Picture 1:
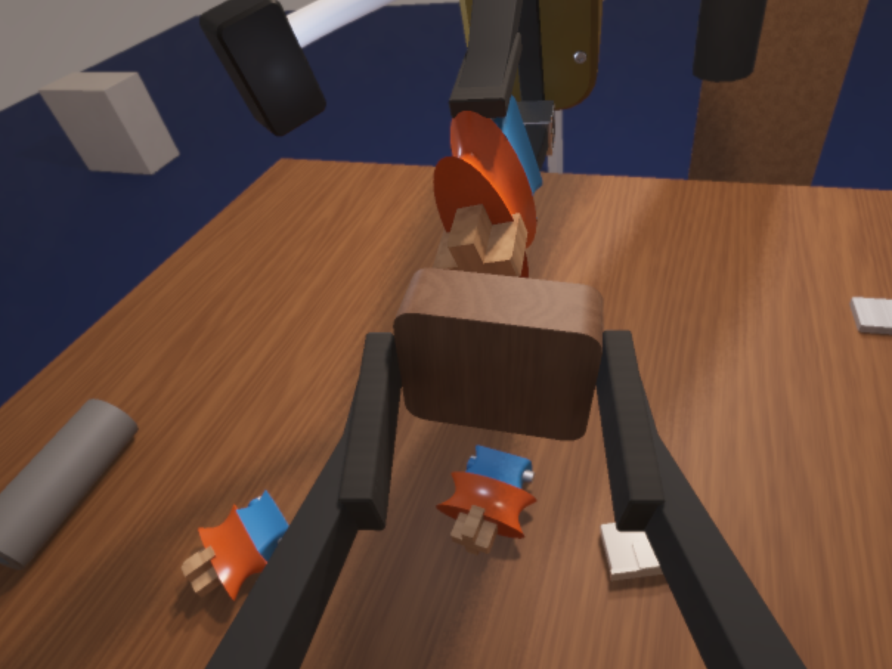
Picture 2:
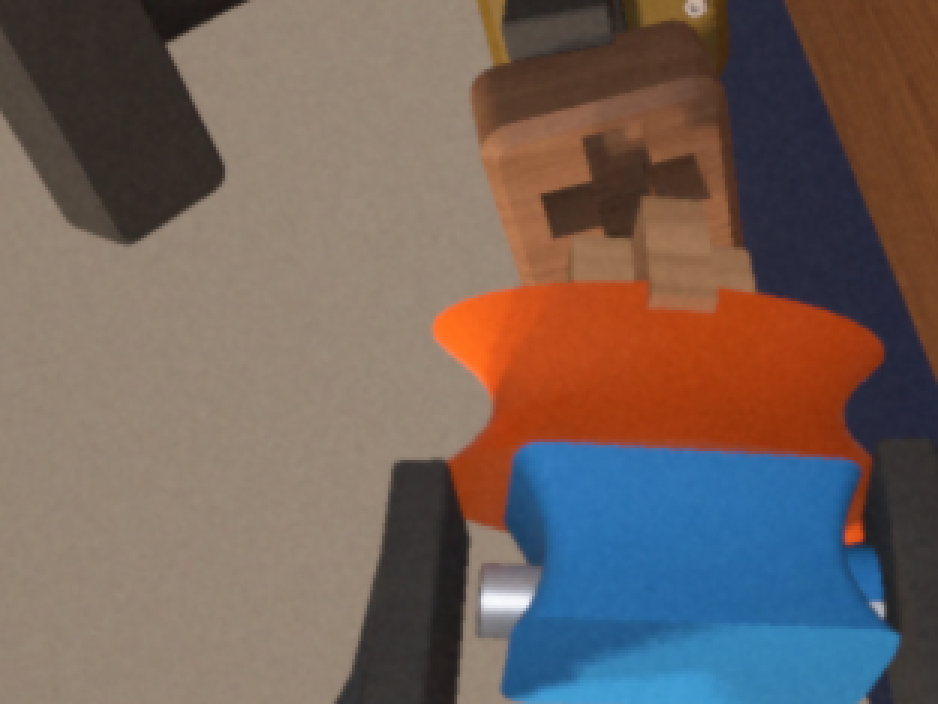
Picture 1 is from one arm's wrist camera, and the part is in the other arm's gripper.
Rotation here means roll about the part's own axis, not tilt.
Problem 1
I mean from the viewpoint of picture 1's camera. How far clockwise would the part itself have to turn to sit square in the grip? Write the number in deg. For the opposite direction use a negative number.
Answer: 12
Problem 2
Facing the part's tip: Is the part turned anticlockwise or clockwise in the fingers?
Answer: anticlockwise
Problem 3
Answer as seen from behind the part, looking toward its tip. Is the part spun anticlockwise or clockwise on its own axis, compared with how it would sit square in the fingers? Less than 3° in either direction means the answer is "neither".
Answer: clockwise
